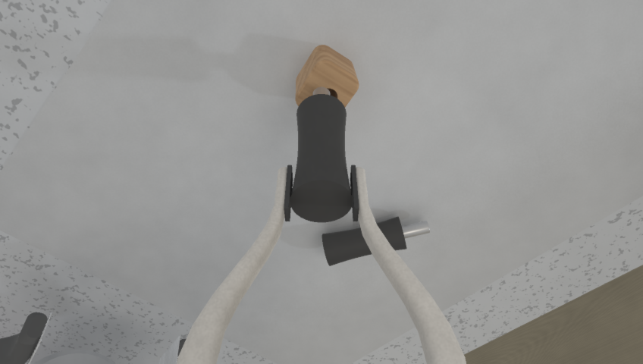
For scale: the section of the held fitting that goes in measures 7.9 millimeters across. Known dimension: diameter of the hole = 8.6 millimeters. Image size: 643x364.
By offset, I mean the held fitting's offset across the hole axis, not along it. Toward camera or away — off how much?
3.0 mm toward the camera.

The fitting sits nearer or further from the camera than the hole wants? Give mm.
Nearer, 3.0 mm.

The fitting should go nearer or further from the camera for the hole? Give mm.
Further, 3.0 mm.

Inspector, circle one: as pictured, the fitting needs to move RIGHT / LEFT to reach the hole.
Right

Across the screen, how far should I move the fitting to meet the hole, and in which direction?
2.9 mm to the right

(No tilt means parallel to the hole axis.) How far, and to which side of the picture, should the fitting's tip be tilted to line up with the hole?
4° to the left

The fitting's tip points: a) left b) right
b

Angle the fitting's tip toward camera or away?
away
